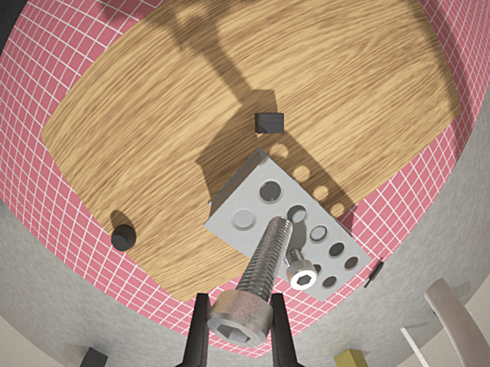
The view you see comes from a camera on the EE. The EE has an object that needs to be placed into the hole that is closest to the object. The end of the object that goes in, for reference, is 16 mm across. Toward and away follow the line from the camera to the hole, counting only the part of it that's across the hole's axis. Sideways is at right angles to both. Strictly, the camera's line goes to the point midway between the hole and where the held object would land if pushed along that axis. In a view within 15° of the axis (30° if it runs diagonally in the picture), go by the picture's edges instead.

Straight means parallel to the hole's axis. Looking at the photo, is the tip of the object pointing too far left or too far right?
It's pointing too far right.

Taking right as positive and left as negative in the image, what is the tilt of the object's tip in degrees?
24°

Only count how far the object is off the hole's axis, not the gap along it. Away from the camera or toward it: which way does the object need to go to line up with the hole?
toward

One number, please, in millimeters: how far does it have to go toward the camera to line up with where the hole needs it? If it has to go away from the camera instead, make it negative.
+7.9 mm

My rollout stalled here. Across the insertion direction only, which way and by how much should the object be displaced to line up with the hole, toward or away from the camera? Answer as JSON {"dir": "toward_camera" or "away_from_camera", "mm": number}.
{"dir": "toward_camera", "mm": 7.9}

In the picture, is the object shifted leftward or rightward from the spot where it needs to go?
It's shifted leftward.
